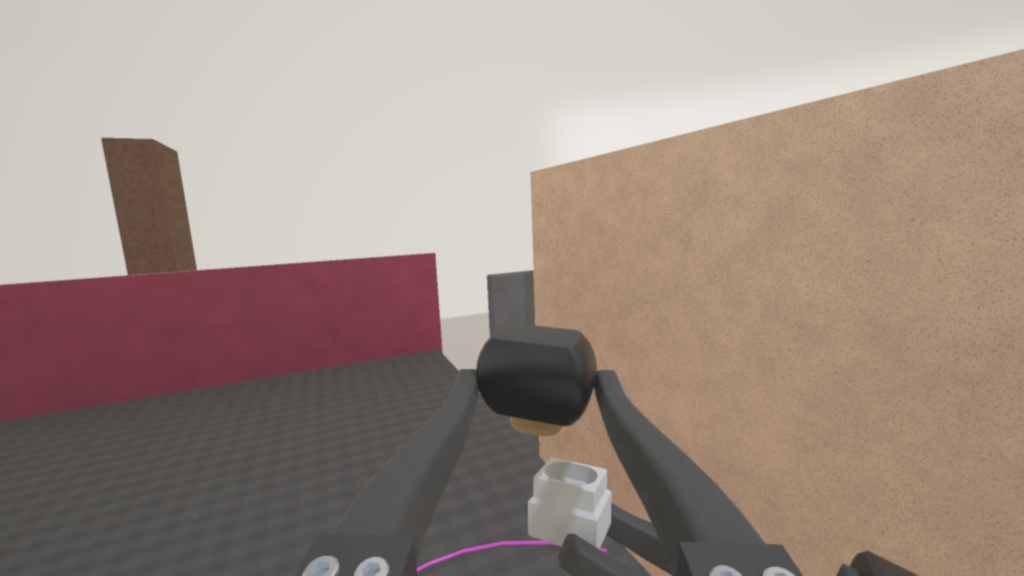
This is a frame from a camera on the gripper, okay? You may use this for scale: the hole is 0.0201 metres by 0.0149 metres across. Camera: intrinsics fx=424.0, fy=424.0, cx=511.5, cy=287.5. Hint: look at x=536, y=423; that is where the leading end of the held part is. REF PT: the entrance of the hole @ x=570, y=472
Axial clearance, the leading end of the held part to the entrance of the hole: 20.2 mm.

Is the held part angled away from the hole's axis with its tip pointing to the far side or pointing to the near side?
far side
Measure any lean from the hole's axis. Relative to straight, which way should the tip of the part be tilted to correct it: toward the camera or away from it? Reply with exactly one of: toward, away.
toward
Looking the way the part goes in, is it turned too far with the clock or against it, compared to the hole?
Against it
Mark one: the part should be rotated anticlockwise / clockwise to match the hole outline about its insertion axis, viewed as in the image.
clockwise
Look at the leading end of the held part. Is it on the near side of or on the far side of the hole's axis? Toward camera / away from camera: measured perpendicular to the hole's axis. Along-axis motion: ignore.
near side
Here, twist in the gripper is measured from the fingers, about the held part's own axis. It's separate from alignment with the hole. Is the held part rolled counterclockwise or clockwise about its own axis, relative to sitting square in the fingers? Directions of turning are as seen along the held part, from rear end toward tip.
clockwise
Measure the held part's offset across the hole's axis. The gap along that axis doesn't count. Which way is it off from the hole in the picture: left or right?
Left
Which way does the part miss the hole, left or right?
left
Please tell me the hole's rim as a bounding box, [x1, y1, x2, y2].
[544, 461, 597, 484]
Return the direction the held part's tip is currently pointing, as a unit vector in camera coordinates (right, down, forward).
[0.01, 0.96, 0.26]
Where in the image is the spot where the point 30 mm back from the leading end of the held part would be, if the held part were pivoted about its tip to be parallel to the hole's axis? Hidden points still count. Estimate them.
x=536, y=343
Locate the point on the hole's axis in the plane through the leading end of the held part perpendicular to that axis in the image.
x=571, y=420
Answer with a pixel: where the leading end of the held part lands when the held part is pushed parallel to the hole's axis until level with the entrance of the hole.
x=536, y=477
